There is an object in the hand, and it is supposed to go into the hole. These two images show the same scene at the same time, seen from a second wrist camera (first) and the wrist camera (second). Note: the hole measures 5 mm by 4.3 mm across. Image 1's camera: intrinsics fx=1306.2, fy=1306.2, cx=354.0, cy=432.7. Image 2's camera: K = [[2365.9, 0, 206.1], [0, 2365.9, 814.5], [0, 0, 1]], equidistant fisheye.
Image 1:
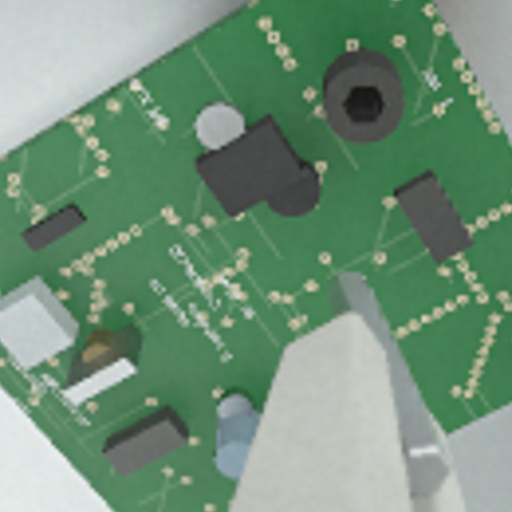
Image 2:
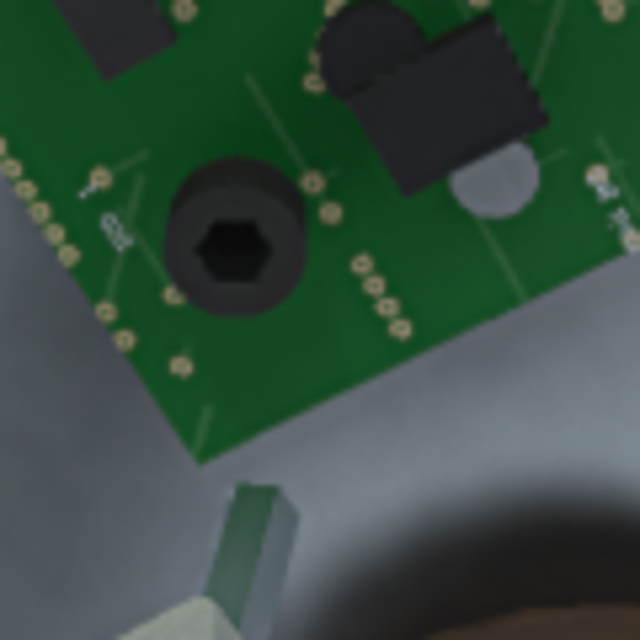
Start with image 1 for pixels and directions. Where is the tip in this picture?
(348, 289)
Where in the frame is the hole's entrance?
(363, 105)
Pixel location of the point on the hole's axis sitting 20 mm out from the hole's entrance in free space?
(371, 176)
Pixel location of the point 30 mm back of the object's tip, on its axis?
(413, 447)
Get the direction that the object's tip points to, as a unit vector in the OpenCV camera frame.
[-0.15, -0.46, 0.87]
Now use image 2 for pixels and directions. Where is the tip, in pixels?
(260, 511)
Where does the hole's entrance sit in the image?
(234, 252)
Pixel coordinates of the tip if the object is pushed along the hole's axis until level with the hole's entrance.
(280, 225)
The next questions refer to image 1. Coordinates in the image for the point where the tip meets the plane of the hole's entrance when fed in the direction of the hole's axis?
(338, 122)
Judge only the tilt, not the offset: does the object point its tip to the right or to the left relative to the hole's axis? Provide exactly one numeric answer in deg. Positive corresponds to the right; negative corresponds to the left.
-7
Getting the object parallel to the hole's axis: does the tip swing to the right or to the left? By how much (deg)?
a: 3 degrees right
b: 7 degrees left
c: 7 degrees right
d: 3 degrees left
c
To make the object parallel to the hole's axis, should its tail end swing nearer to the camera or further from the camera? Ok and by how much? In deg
Further, 6 degrees
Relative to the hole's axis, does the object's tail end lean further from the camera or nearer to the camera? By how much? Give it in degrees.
Nearer, 6 degrees
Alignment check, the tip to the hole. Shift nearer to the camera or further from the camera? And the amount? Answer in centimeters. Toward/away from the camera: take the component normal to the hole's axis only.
Nearer, 0.2 cm
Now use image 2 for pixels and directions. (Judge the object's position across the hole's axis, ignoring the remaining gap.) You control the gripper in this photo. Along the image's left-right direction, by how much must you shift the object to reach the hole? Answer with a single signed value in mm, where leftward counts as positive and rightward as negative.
+3 mm
